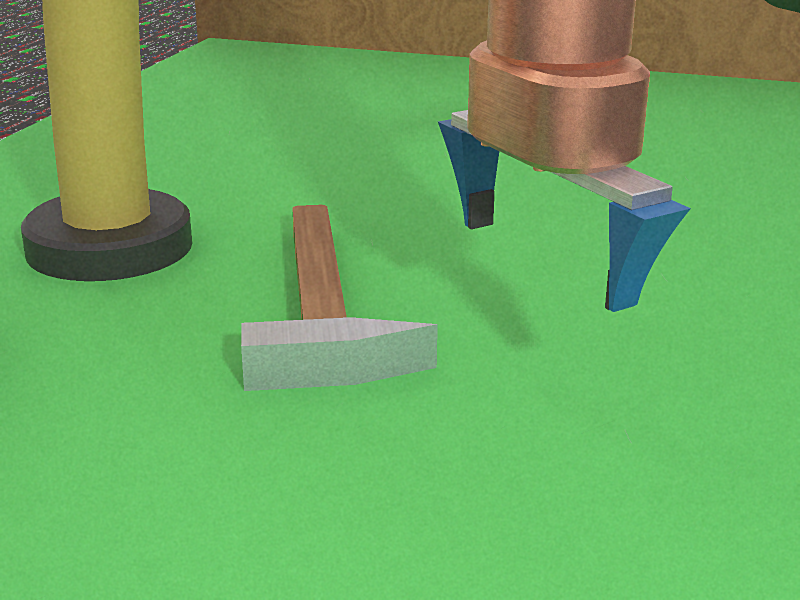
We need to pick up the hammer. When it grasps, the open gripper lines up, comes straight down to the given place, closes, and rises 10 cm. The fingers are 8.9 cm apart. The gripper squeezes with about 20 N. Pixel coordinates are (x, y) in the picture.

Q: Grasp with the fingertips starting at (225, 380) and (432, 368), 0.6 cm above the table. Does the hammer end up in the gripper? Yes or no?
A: No
